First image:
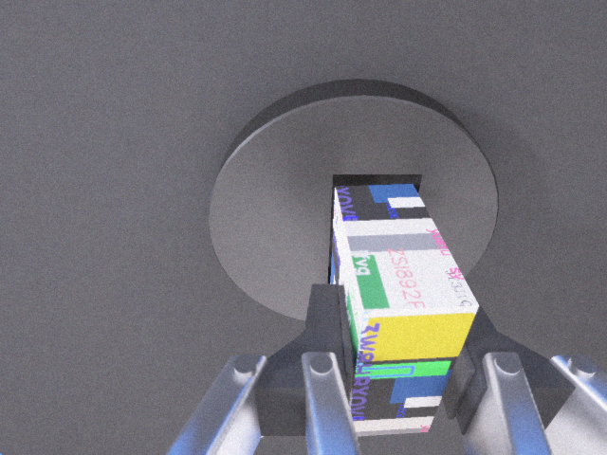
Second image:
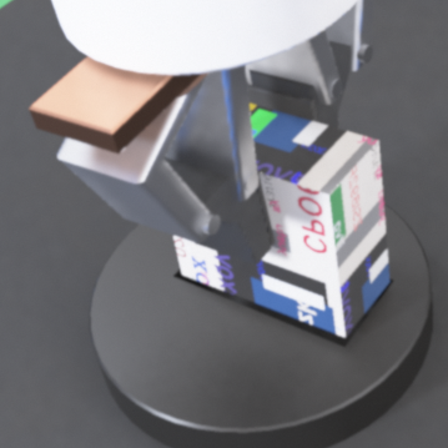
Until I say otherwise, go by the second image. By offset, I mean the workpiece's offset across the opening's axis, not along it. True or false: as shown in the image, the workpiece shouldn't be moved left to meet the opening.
False

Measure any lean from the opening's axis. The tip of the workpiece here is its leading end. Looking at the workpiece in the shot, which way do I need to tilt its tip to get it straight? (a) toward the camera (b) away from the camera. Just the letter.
b

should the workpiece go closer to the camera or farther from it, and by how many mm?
farther from the camera, 1.5 mm

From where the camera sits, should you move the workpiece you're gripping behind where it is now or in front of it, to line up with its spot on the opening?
Behind

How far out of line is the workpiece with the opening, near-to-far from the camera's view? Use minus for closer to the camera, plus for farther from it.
-1.5 mm
